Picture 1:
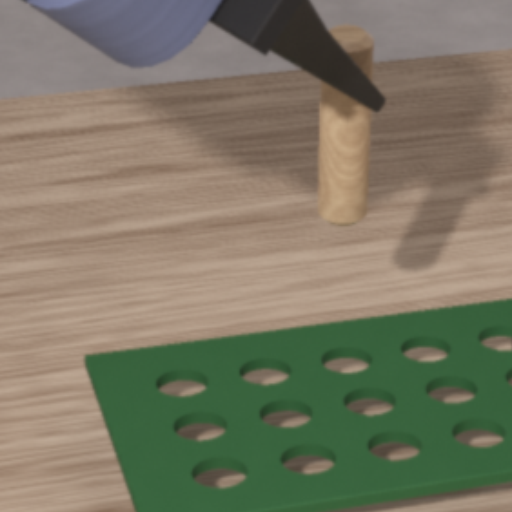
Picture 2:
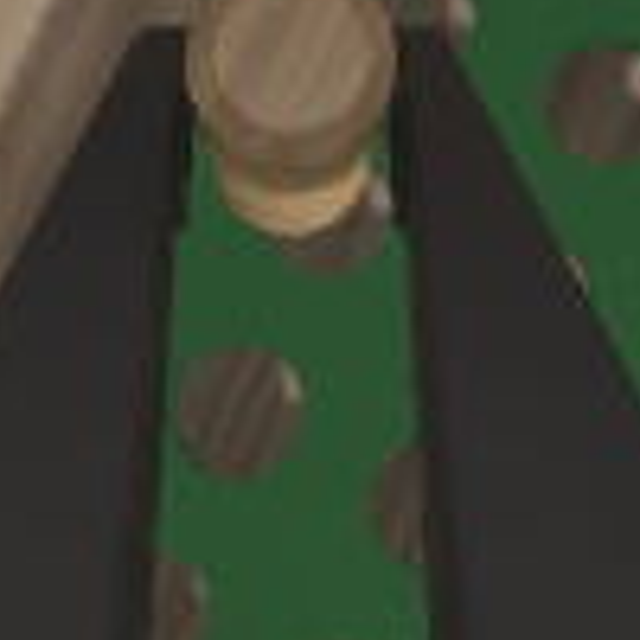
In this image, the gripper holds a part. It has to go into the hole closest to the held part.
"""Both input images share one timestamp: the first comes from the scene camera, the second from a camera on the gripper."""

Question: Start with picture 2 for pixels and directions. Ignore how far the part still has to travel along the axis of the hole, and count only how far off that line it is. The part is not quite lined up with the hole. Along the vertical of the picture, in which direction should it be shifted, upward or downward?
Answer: Upward

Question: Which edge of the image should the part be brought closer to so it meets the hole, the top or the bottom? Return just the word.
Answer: top

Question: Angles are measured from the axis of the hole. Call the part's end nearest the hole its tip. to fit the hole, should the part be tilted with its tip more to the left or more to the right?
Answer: right

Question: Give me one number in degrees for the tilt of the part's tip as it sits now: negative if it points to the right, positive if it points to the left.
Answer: +5°

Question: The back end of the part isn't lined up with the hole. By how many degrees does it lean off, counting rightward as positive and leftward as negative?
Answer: +5°

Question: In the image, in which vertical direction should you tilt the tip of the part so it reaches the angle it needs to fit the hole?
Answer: Down

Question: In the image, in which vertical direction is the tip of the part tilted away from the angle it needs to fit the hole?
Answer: Up

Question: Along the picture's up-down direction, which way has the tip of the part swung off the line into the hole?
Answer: Upward
